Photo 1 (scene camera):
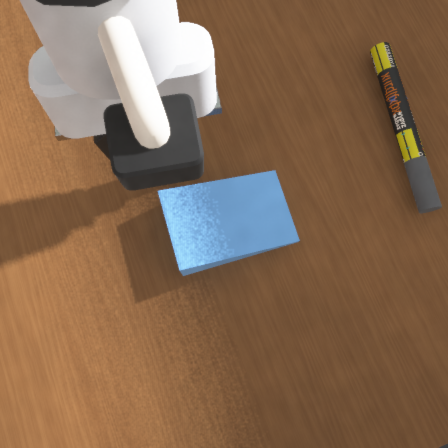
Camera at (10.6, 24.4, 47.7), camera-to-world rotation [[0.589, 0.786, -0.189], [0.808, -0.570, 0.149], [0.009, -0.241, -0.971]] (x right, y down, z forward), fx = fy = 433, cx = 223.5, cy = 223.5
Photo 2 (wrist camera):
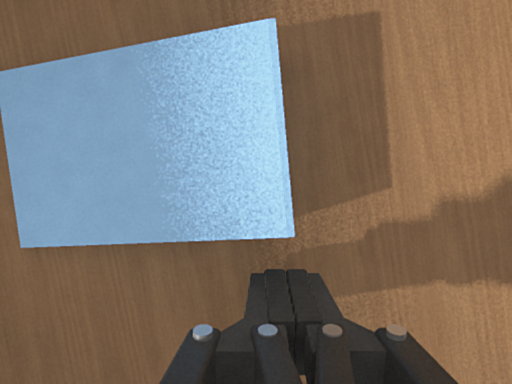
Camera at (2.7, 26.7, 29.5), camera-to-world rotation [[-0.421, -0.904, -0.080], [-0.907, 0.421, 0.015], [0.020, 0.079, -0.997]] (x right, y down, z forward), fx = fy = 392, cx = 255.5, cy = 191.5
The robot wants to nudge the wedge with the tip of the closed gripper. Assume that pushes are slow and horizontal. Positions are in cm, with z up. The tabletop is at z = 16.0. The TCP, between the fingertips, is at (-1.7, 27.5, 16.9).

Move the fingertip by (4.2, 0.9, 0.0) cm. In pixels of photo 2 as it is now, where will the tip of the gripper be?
(203, 187)

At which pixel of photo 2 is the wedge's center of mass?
(176, 144)

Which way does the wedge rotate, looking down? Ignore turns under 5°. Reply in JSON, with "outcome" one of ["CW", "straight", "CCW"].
{"outcome": "straight"}
